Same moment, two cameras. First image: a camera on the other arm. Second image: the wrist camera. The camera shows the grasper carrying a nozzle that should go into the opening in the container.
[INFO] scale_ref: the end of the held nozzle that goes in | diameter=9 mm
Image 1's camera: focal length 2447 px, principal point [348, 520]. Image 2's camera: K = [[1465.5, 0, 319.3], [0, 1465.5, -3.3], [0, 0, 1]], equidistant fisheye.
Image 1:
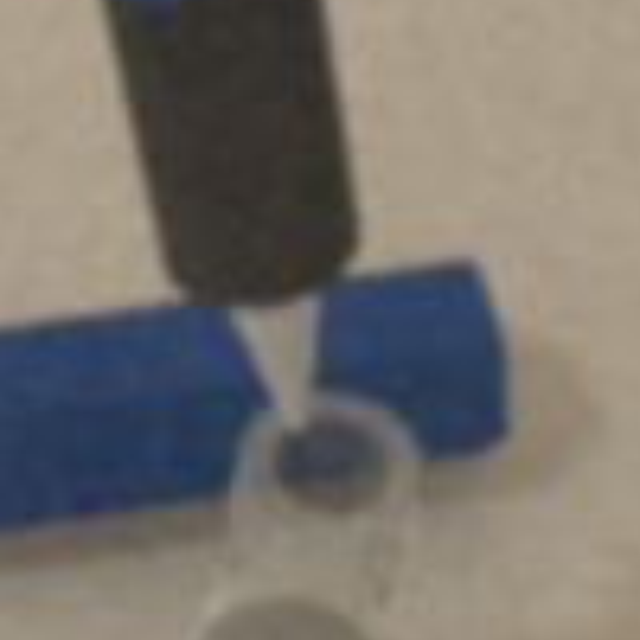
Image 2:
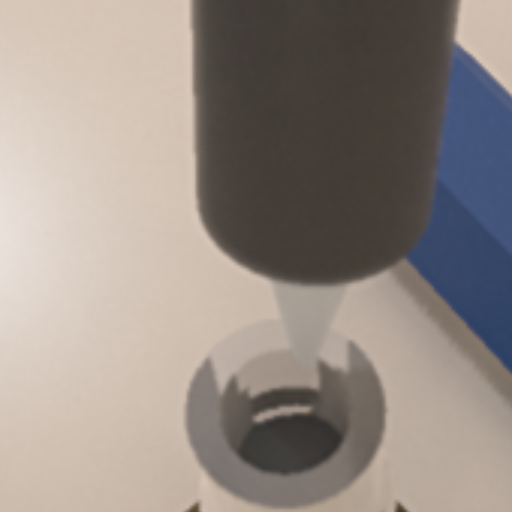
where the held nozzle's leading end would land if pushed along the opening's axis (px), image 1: [296, 433]
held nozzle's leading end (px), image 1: [297, 423]
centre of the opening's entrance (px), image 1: [331, 465]
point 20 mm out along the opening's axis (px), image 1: [362, 308]
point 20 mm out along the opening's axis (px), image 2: [273, 327]

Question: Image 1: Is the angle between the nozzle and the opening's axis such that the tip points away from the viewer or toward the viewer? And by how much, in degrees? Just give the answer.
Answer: toward, 9 degrees

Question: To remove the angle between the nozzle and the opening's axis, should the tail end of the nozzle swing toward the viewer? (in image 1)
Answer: yes
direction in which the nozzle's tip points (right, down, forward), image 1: [0.14, 0.72, 0.68]

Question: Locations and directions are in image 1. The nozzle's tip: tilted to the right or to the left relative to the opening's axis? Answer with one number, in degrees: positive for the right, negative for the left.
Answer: 16
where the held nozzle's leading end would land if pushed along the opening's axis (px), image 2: [305, 362]
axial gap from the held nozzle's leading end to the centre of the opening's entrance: 1 mm
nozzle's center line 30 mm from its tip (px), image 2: [320, 74]

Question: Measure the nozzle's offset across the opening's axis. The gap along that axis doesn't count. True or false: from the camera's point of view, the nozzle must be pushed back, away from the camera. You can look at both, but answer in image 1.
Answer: False

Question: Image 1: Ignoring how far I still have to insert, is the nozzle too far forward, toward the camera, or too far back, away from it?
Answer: It's too far back.
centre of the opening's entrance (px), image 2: [285, 411]
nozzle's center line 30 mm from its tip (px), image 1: [238, 127]
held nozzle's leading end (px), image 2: [305, 356]
